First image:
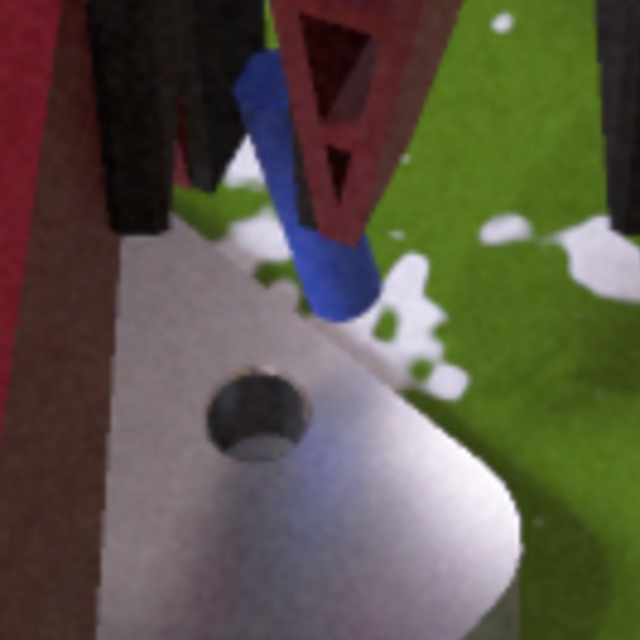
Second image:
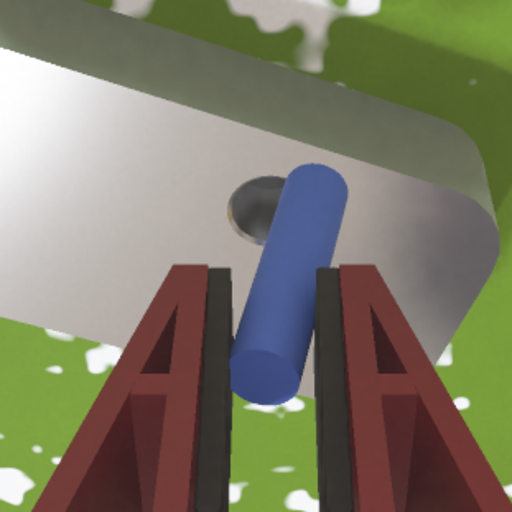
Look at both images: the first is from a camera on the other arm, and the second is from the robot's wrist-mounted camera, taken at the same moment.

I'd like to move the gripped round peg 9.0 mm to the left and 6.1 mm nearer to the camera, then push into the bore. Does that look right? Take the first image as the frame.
Not yet. Tilt the gripped round peg's back end 10 degrees to the right and 5 degrees nearer to the camera, pivoting on its tip. Then make that move, and guide it straight in.
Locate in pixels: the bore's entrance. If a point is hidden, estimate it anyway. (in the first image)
[256, 413]
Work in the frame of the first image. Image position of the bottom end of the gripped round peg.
[345, 290]
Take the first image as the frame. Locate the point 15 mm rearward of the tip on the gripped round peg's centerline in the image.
[309, 188]
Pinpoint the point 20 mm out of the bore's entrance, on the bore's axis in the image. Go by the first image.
[244, 292]
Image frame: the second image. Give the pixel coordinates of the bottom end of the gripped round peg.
[316, 190]
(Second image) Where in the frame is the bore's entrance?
[270, 211]
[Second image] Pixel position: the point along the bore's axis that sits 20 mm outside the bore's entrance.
[269, 321]
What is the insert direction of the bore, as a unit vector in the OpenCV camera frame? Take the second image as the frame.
[0.00, -0.68, 0.73]
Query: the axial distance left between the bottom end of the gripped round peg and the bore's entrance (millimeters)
9.7 mm
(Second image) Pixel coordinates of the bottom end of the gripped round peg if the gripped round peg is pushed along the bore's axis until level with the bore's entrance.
[314, 141]
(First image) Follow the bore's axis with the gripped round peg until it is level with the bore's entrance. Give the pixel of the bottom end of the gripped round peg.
[348, 348]
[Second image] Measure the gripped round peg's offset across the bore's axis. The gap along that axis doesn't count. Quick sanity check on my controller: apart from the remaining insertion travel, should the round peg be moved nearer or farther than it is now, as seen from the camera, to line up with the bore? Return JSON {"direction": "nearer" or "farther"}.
{"direction": "farther"}
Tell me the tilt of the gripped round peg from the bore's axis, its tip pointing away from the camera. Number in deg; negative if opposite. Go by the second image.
0
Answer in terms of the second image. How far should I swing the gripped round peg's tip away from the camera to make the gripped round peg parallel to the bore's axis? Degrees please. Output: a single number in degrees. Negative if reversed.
0
